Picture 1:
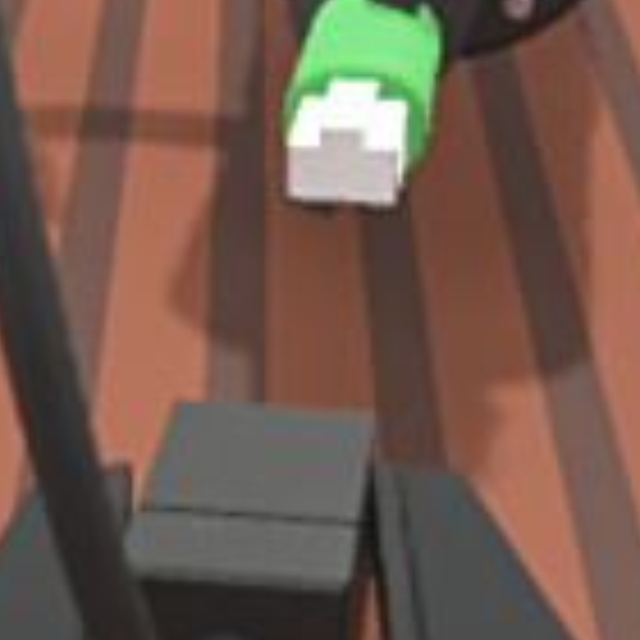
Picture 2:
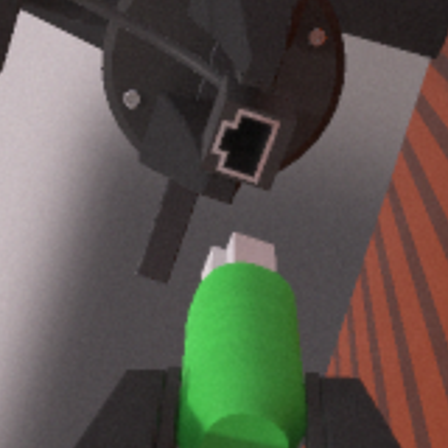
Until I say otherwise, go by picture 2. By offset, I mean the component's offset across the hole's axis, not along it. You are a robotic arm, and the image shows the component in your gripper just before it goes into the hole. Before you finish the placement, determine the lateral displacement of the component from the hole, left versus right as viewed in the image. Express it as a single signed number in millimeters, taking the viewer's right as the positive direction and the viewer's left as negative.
-1.5 mm
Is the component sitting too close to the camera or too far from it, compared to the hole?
Too close
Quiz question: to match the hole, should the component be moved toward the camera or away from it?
Away from it
